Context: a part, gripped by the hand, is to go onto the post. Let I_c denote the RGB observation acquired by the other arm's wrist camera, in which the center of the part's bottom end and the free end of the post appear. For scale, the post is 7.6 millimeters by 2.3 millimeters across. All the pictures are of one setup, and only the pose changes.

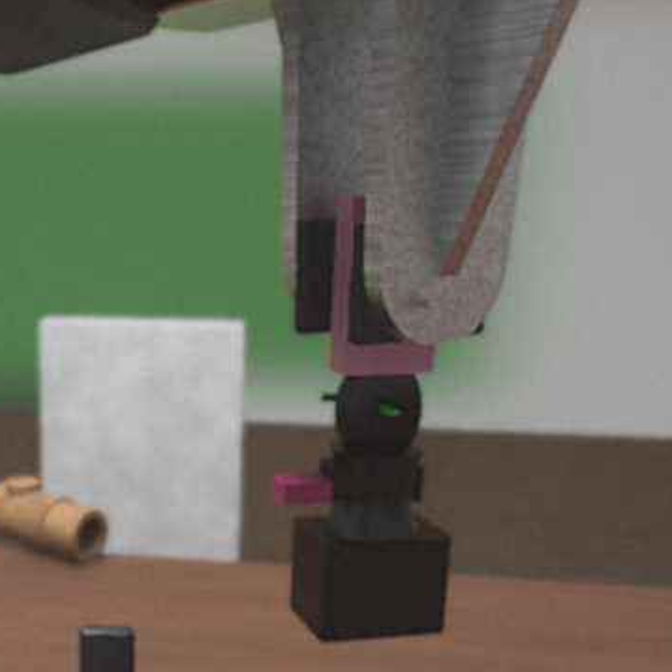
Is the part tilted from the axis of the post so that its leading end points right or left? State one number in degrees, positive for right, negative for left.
0
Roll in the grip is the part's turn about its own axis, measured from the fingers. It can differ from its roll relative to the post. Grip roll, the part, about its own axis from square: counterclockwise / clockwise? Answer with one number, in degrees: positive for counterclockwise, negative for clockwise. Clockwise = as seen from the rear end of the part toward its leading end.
-18
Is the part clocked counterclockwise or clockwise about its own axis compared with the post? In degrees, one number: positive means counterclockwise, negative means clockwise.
12
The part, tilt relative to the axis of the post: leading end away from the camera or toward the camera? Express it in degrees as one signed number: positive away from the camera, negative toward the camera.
0
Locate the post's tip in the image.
(106, 627)

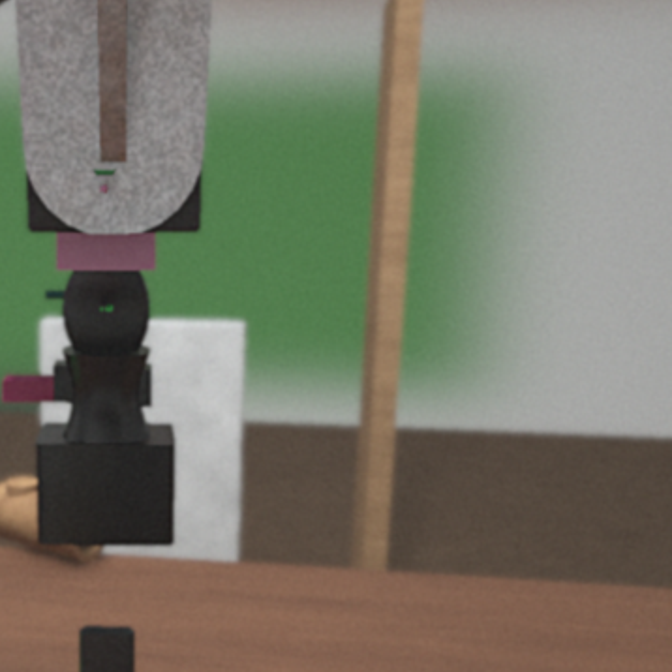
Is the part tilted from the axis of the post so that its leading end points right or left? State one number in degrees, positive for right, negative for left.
0
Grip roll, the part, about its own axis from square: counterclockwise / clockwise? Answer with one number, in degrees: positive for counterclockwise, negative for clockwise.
0
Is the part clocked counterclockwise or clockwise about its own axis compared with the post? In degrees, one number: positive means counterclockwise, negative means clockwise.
0
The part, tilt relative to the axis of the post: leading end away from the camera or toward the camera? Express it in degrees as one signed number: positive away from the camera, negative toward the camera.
0
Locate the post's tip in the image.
(106, 627)

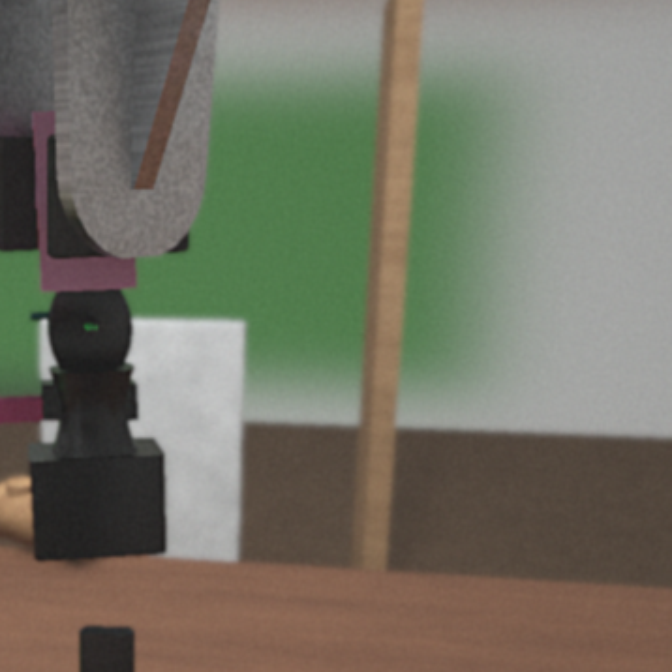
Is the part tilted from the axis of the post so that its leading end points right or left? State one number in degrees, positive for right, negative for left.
2
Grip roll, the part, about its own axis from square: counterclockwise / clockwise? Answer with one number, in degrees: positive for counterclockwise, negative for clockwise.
-32
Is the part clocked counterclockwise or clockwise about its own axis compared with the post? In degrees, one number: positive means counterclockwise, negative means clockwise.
6
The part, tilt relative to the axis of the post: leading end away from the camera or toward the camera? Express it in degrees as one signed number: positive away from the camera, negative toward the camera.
-2
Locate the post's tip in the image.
(106, 627)

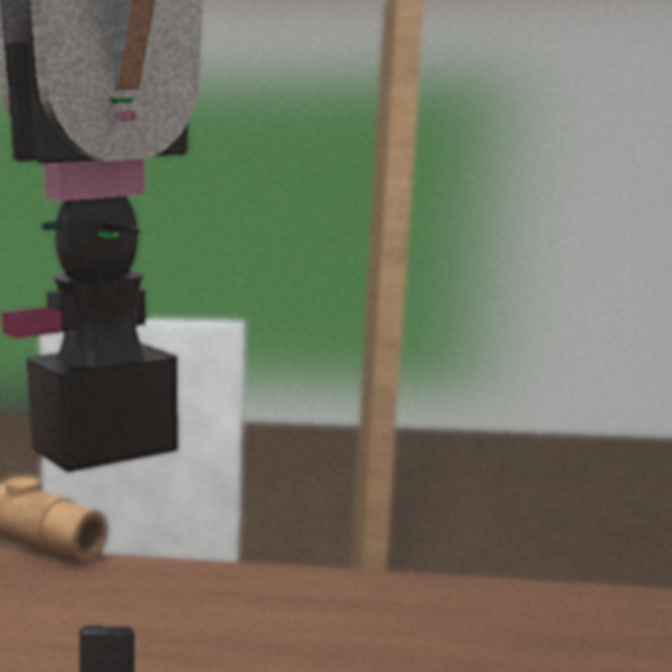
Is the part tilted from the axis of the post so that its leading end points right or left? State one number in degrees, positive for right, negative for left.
2
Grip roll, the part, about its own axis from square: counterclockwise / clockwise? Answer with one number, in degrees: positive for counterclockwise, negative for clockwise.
0
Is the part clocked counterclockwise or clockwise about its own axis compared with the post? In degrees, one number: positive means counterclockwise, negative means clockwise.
29
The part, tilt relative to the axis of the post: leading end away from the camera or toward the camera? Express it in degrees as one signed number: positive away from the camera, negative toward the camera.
4
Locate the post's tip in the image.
(106, 627)

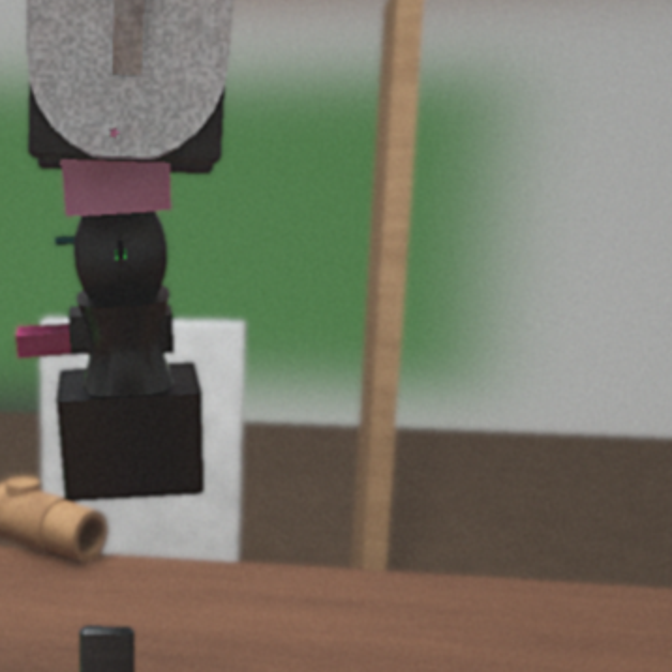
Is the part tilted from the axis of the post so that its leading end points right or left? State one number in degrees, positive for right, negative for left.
3
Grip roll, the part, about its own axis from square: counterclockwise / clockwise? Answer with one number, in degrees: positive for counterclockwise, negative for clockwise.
1
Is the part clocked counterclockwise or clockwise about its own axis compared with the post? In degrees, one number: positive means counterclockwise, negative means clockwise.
1
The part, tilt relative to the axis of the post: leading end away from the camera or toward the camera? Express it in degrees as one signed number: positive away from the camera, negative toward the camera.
9
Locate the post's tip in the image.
(106, 627)

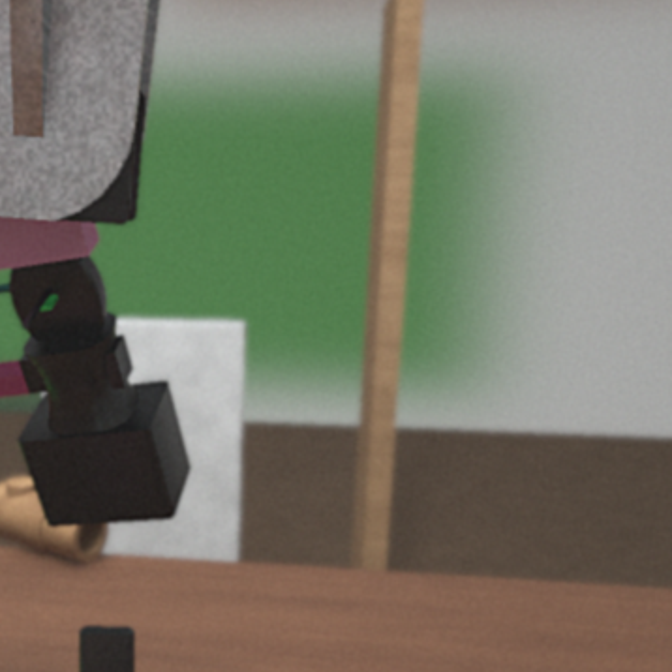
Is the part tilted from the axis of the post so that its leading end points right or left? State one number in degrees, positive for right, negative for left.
15
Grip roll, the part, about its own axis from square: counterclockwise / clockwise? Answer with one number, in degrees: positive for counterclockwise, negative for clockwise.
-14
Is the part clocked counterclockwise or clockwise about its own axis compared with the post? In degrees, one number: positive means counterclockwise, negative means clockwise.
-16
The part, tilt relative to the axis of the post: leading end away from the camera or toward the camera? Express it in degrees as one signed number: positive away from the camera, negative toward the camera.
16
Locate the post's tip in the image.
(106, 627)

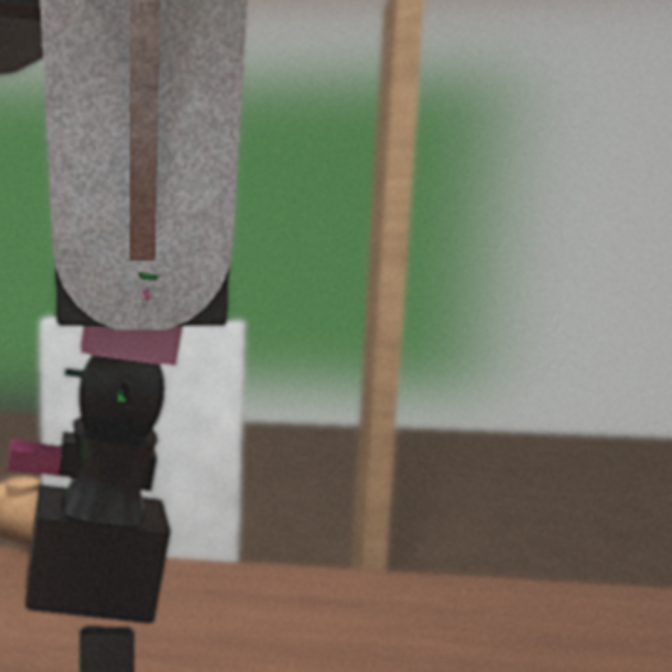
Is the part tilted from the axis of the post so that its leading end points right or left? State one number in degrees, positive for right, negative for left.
-9
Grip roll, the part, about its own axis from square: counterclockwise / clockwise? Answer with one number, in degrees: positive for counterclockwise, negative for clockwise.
5
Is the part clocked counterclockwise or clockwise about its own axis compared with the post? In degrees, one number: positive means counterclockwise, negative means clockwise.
5
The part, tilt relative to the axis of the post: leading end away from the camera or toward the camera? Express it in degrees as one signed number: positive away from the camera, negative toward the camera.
5
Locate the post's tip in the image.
(106, 627)

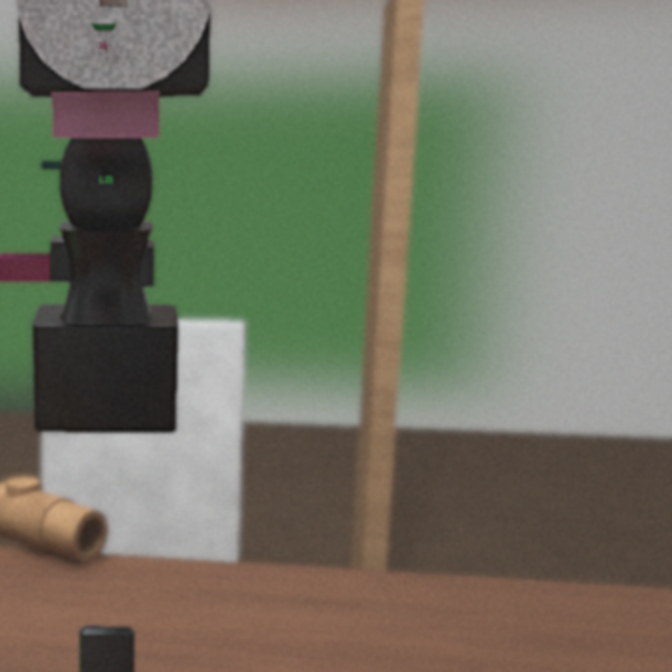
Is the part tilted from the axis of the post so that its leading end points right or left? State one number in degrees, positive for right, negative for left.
0
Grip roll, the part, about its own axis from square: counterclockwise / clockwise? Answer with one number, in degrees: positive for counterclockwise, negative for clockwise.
0
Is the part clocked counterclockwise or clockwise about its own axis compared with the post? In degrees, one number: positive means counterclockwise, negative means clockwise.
0
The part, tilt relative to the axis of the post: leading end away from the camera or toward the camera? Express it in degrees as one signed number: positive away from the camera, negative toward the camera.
6
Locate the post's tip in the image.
(106, 627)
